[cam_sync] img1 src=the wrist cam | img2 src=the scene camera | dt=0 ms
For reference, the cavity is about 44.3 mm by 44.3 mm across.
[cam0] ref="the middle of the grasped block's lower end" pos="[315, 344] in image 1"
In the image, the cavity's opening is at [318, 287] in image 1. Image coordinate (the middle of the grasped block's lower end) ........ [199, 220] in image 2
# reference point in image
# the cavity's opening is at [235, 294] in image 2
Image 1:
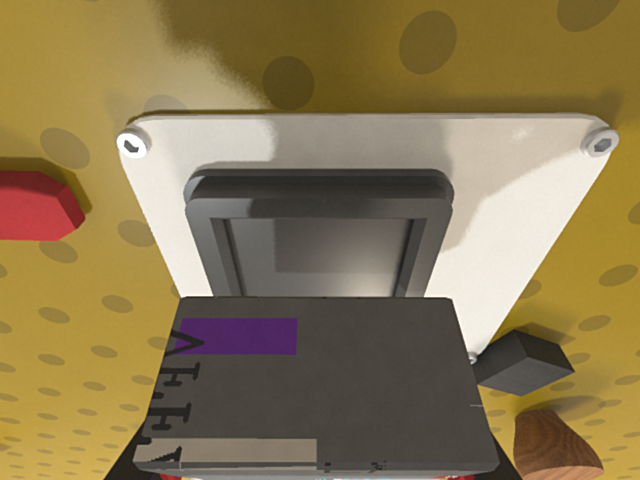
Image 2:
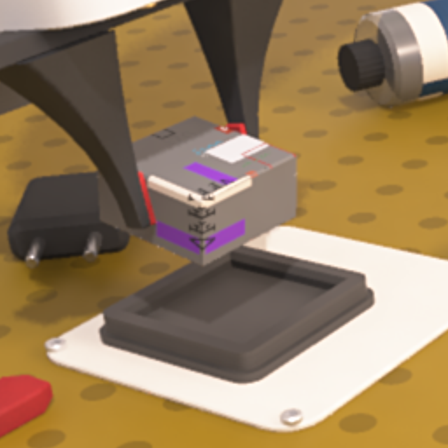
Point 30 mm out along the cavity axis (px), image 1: [317, 404]
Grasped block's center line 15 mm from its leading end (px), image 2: [198, 175]
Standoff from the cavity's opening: 23 mm

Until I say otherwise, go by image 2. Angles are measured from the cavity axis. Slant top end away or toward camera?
away

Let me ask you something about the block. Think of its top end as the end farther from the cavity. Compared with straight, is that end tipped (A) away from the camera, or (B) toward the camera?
B
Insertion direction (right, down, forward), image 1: [0.01, -0.66, 0.75]
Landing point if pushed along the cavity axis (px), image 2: [210, 288]
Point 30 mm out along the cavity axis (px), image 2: [222, 202]

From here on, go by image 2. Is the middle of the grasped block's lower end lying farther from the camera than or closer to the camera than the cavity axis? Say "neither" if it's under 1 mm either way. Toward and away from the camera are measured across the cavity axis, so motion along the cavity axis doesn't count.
Farther

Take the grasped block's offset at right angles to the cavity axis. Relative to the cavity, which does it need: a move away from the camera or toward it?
toward
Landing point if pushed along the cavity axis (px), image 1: [316, 261]

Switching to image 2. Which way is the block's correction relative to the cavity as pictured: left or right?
Right

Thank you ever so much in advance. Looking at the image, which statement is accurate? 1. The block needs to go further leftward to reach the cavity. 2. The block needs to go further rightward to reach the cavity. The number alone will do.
2
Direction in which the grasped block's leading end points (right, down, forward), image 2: [-0.07, 0.85, 0.53]
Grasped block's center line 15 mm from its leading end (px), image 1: [315, 431]
